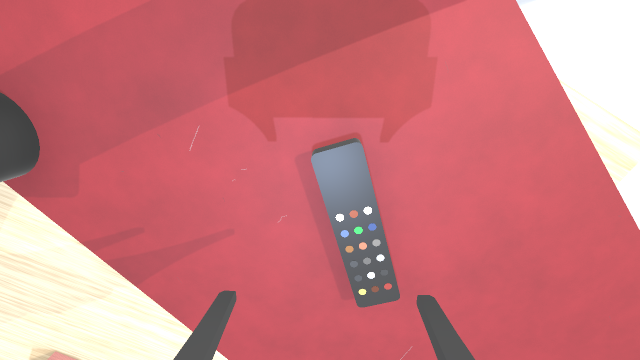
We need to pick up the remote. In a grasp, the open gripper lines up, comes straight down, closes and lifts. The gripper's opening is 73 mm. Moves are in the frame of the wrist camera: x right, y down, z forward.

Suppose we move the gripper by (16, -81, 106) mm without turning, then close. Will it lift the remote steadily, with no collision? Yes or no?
No
